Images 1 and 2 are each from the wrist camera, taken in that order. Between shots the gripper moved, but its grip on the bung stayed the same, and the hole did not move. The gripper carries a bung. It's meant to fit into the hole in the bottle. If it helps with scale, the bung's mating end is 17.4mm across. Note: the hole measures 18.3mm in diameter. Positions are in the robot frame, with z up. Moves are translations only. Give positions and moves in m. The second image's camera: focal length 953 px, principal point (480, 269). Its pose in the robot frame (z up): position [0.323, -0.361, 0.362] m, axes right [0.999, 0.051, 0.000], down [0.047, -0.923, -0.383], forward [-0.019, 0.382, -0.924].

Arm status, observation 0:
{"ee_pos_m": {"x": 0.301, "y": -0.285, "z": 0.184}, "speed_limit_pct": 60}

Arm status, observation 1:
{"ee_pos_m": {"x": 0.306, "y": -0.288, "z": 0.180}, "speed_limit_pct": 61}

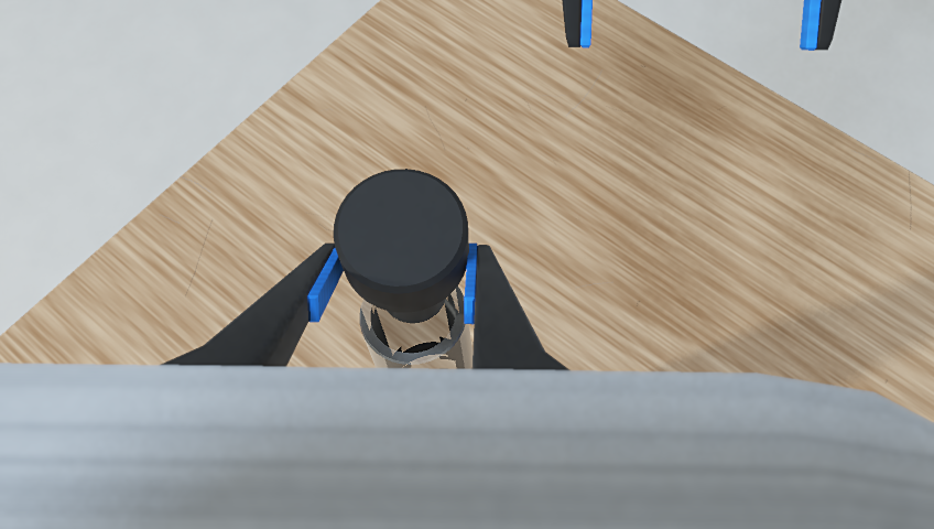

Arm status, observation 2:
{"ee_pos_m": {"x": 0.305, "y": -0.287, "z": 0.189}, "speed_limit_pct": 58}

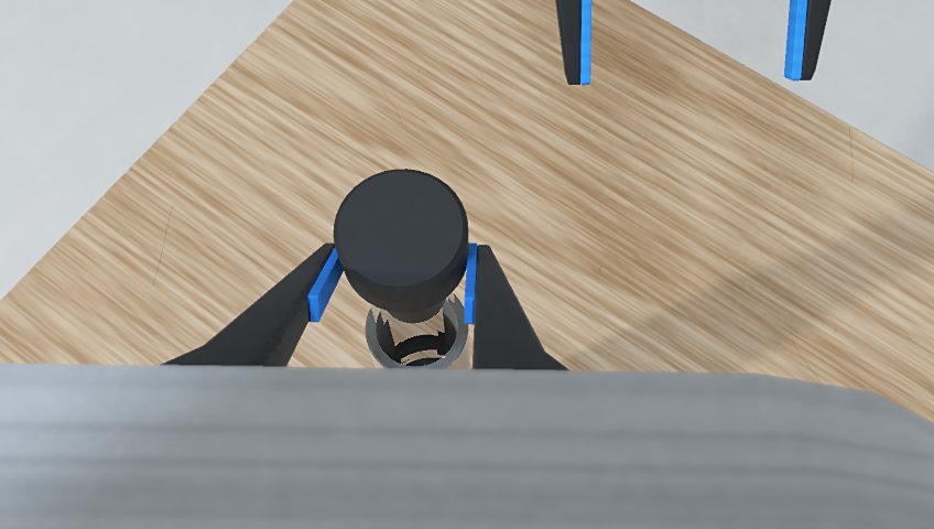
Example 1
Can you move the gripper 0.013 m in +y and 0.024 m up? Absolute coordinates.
{"x": 0.305, "y": -0.274, "z": 0.213}

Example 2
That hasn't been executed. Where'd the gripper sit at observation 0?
{"x": 0.301, "y": -0.285, "z": 0.184}

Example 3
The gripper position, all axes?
{"x": 0.305, "y": -0.287, "z": 0.189}

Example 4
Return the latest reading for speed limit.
58%

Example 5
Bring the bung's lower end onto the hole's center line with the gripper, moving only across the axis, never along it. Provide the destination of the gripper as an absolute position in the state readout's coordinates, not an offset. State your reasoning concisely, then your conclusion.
Now at {"x": 0.305, "y": -0.287, "z": 0.189}
Move by {"x": 0.000, "y": -0.004, "z": 0.000}
x: 0.305 + 0.000 = 0.305
y: -0.287 - 0.004 = -0.291
z: 0.189 + 0.000 = 0.189
Answer: {"x": 0.305, "y": -0.291, "z": 0.189}
